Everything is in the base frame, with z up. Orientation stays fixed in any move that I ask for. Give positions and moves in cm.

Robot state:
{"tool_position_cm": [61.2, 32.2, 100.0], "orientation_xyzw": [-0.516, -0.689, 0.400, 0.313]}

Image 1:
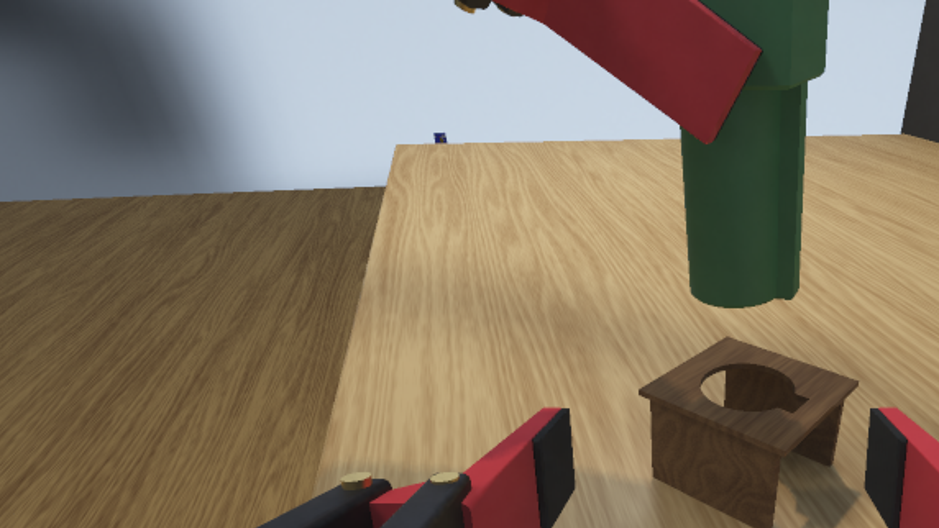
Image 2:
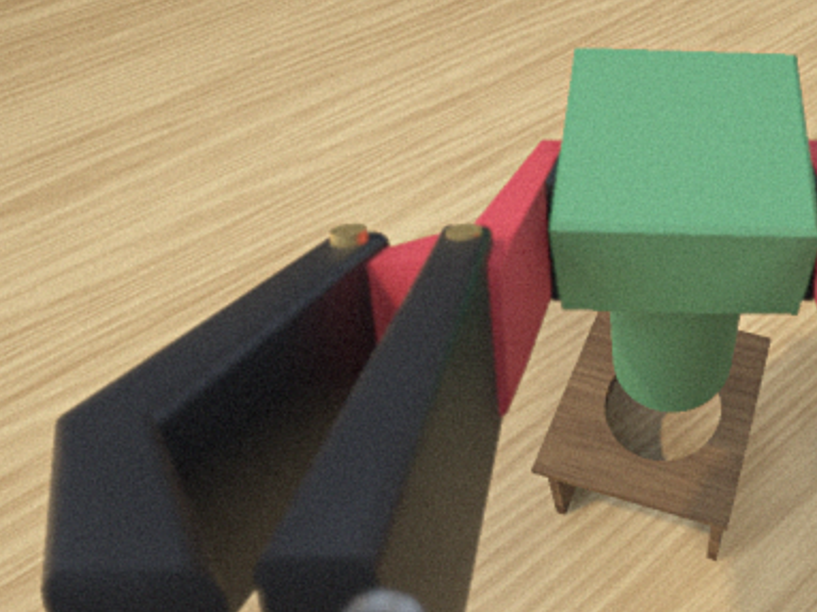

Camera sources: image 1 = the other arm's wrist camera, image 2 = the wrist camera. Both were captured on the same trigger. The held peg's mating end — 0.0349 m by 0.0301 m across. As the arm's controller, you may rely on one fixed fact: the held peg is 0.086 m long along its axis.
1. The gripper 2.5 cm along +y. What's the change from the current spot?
[0.0, 2.5, 0.0]
